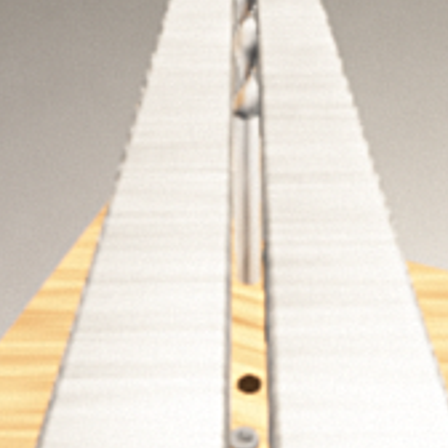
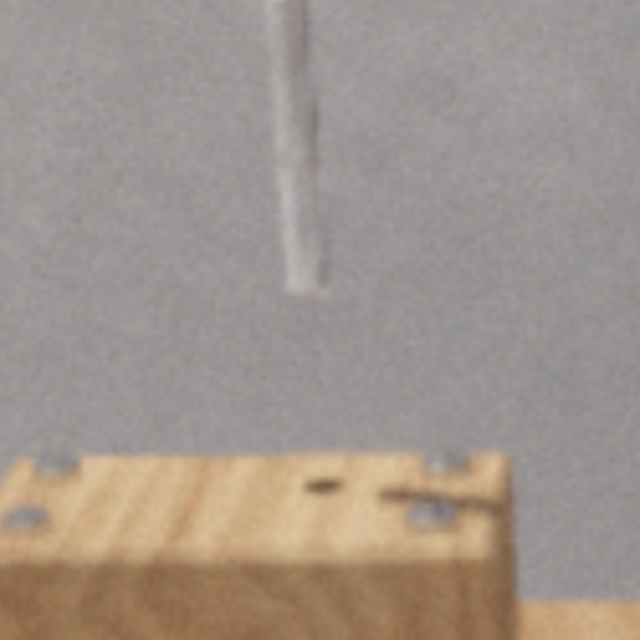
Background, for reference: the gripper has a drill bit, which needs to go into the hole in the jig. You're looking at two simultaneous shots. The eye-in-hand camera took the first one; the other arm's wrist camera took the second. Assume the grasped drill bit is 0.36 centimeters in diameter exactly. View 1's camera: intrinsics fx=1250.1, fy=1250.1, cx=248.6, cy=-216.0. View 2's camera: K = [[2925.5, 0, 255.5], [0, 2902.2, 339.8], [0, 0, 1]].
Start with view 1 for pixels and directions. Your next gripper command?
It's lined up and straight, so slide it straight in.
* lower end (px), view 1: (248, 278)
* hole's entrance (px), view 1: (249, 384)
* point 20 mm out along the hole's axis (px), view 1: (248, 271)
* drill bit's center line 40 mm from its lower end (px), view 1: (245, 28)
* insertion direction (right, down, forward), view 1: [0.01, 0.95, 0.31]
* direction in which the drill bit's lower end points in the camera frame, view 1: [0.01, 0.95, 0.31]
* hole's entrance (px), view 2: (324, 486)
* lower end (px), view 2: (308, 290)
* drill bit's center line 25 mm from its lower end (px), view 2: (288, 13)
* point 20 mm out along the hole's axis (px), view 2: (309, 275)
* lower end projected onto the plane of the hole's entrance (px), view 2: (322, 486)
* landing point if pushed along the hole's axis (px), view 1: (249, 383)
